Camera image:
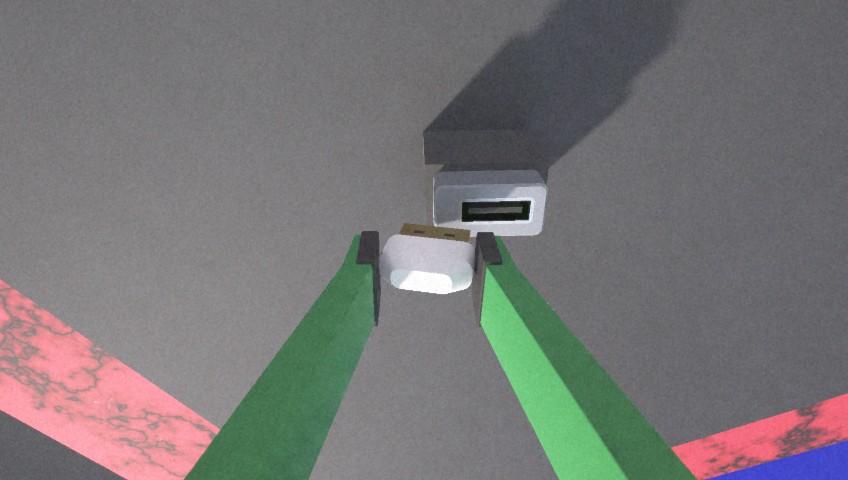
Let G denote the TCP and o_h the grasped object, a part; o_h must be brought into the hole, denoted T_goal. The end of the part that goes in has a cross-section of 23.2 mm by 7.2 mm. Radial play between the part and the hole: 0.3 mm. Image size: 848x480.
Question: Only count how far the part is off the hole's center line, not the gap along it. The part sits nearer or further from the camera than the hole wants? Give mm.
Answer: Further, 1.9 mm.
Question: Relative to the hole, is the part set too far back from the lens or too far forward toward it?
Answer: Too far back from the lens, 1.9 mm.
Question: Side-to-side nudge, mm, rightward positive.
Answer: 21.9 mm
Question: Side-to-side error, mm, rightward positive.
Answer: -21.9 mm
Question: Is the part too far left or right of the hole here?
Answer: left
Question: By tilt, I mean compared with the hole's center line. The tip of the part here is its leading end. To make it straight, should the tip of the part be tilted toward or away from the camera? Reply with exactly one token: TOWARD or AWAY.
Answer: TOWARD
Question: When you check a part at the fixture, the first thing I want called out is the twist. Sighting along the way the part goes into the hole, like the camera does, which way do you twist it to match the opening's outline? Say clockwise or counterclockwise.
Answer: counterclockwise
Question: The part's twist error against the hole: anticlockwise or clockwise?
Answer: The twist error is clockwise.
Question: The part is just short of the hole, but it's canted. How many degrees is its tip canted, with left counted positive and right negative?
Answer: -11°
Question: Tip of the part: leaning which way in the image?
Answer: Right
